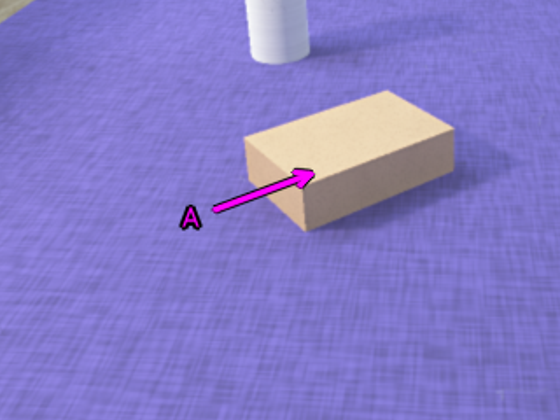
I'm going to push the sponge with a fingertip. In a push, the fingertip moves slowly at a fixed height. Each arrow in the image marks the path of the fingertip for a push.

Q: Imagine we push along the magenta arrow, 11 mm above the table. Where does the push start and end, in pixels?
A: From (215, 209) to (310, 173)

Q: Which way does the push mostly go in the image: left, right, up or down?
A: right

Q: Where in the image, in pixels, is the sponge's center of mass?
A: (350, 154)

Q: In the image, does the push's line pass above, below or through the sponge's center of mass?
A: Through it

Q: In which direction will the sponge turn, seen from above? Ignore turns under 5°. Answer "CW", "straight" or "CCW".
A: straight
